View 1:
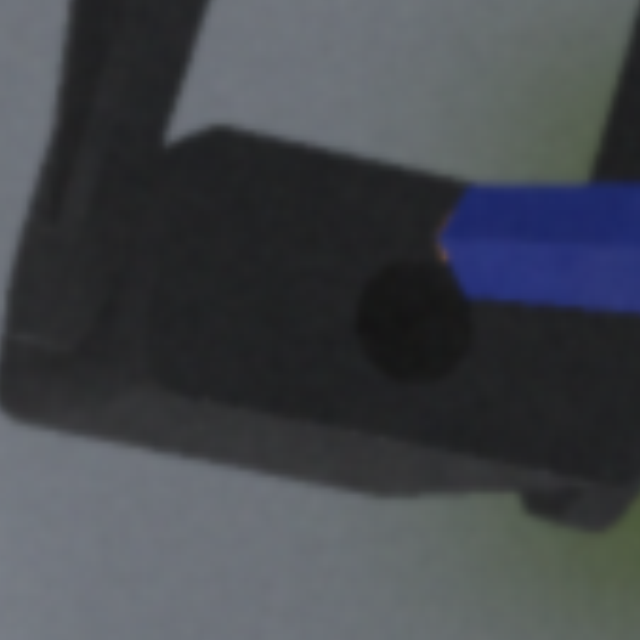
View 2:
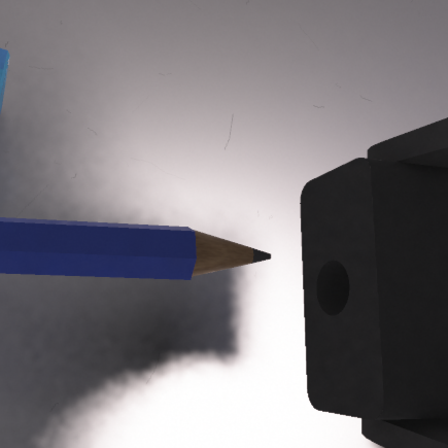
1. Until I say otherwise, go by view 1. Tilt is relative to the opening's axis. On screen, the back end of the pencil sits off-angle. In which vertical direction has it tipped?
Down

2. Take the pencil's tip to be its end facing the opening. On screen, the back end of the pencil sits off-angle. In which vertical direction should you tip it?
Up

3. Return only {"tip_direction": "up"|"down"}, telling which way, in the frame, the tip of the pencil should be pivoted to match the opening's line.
{"tip_direction": "down"}

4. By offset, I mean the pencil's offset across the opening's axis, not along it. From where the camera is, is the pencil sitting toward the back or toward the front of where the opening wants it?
front

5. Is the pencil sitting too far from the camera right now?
No

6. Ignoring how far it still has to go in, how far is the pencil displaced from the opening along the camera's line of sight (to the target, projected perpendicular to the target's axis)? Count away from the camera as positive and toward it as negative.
-1.7 mm

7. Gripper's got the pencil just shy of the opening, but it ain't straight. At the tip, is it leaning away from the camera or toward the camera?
Away

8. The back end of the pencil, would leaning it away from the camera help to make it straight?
Yes

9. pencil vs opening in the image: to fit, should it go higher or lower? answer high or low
low

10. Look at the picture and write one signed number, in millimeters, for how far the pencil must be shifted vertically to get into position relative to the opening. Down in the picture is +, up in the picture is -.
+5.2 mm

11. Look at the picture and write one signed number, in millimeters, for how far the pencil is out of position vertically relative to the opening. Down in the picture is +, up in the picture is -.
-5.2 mm
